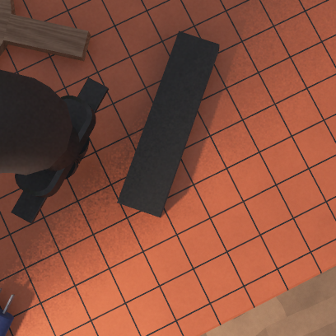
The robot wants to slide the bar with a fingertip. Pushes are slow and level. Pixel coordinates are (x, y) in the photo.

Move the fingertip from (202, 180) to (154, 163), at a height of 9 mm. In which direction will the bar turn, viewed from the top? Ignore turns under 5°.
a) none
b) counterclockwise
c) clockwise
c
